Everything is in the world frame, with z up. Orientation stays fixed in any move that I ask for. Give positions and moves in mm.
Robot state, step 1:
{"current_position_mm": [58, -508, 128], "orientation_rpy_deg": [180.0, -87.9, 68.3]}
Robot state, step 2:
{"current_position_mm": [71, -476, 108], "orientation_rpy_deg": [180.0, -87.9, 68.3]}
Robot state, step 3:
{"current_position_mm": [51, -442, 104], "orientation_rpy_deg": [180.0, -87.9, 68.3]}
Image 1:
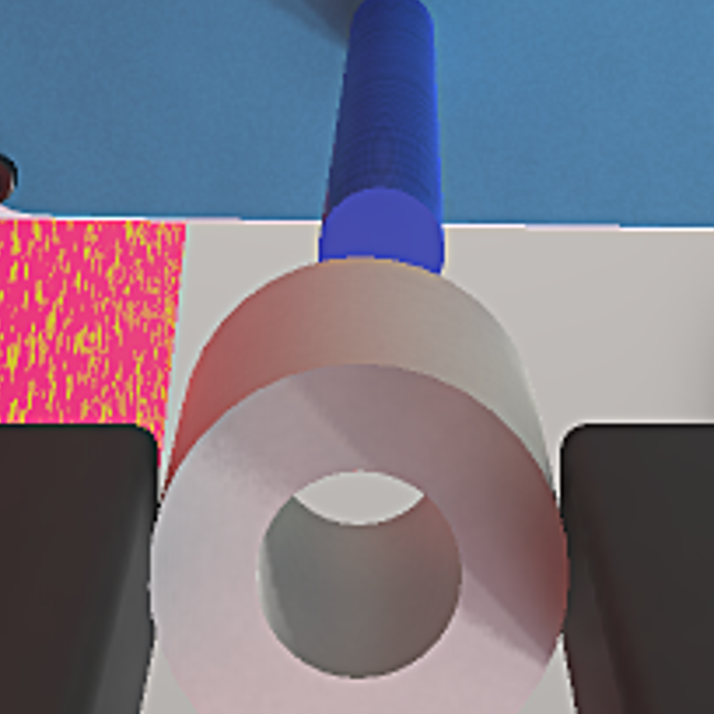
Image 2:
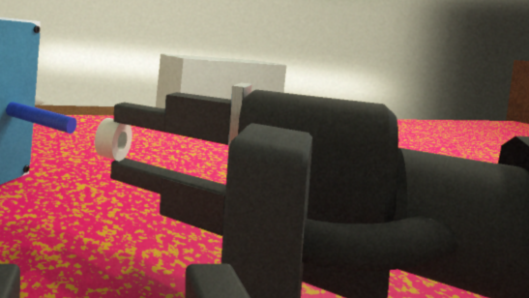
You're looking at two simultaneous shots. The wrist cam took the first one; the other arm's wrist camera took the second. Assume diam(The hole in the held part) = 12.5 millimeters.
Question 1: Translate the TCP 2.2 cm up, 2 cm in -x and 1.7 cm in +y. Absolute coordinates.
[31, -425, 126]
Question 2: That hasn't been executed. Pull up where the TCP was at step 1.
[58, -508, 128]
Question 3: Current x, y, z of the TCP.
[51, -442, 104]
